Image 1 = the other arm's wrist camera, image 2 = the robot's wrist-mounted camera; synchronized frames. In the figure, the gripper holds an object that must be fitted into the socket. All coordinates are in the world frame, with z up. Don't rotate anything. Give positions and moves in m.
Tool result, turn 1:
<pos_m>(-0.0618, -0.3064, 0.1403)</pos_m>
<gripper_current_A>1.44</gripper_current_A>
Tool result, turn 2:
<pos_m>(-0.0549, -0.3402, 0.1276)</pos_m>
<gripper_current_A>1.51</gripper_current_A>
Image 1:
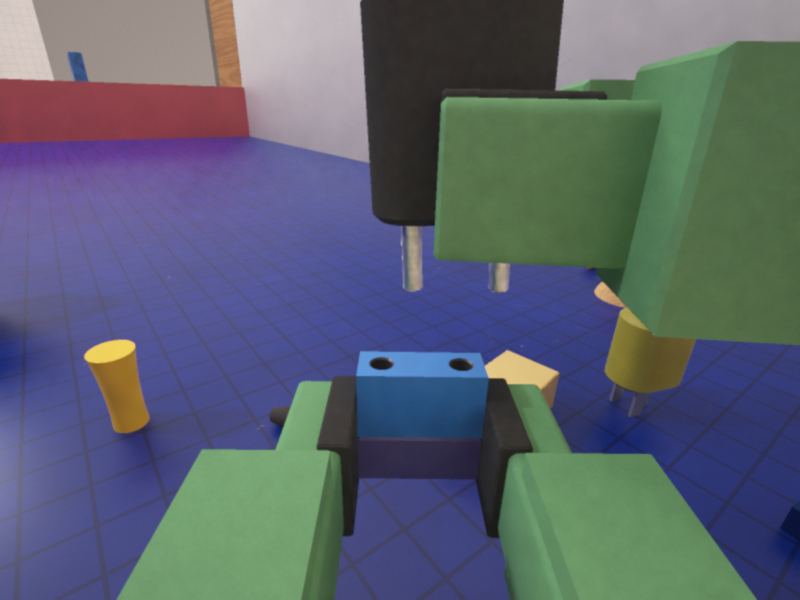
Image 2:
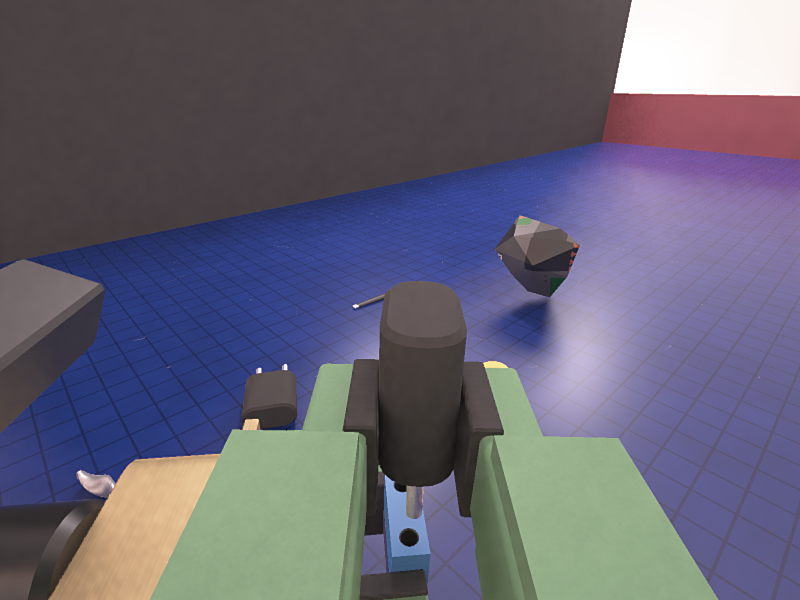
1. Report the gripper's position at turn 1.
(-0.0618, -0.3064, 0.1403)
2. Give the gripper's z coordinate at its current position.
0.1276
